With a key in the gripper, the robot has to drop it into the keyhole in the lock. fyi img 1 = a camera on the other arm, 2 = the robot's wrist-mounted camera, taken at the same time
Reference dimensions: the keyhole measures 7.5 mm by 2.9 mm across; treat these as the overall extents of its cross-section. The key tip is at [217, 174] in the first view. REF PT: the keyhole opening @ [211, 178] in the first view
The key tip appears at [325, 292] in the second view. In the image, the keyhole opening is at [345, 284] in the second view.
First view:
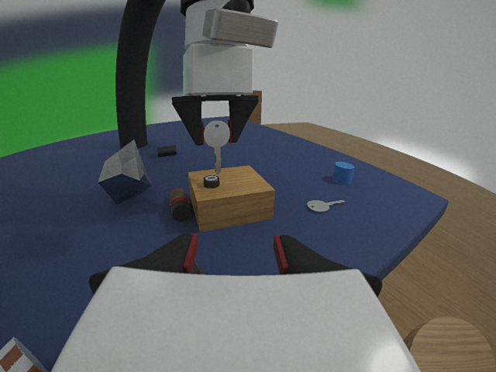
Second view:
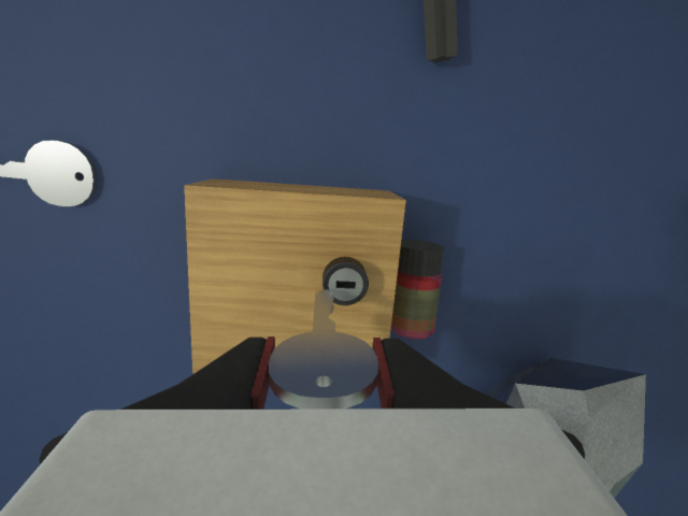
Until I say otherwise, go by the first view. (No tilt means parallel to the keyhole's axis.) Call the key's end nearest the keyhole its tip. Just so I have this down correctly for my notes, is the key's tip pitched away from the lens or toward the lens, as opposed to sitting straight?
Toward
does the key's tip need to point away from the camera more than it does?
yes
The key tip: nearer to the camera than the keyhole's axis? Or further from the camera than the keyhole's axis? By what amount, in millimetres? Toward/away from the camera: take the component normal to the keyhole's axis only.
4.2 mm further
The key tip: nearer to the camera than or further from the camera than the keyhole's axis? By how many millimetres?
4.2 mm further
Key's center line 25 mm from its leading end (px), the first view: [216, 151]
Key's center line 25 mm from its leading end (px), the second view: [324, 327]
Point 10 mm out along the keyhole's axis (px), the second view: [347, 294]
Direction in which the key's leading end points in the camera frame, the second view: [-0.04, -0.34, 0.94]
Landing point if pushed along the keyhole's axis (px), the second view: [325, 290]
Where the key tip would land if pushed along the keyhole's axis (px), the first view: [217, 176]
